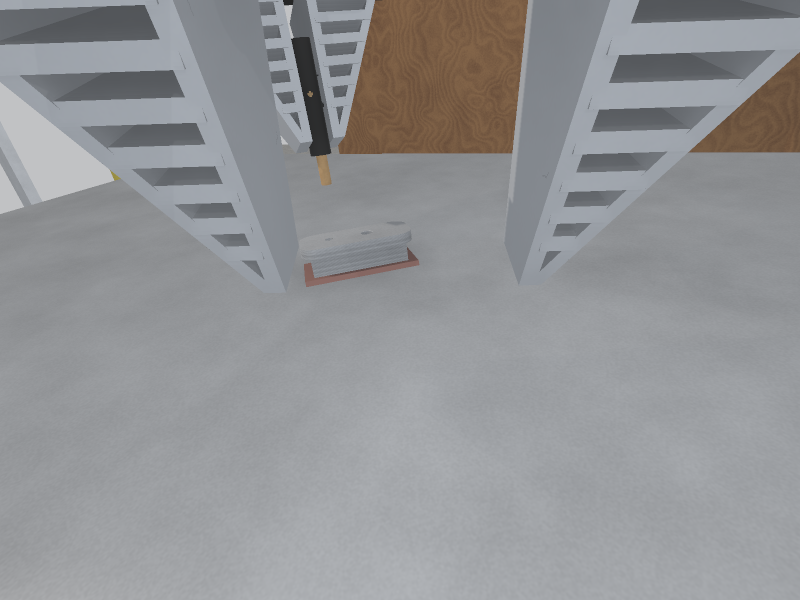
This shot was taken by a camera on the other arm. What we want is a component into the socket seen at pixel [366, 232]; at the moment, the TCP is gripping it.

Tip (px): (326, 184)
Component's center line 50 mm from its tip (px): (302, 55)
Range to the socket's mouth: 19.1 cm
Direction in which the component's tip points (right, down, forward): [0.12, 0.90, 0.42]
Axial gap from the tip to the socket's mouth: 20.9 mm
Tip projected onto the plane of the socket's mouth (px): (335, 230)
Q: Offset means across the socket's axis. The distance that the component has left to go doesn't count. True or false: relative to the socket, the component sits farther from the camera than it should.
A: True
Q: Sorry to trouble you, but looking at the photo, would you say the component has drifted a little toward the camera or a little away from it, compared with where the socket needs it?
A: away
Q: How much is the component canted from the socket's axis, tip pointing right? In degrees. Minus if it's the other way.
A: 0
